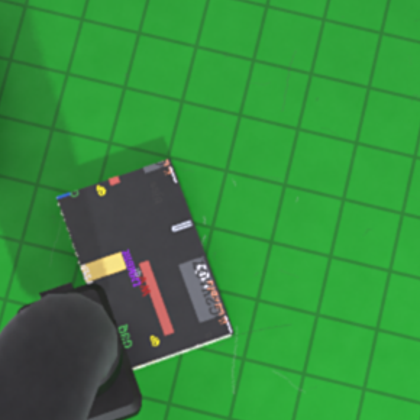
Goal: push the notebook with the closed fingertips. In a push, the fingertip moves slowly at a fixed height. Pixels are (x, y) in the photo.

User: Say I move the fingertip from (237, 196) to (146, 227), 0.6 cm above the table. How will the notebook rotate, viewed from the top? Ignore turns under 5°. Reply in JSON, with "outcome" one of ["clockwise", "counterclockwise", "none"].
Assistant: {"outcome": "counterclockwise"}
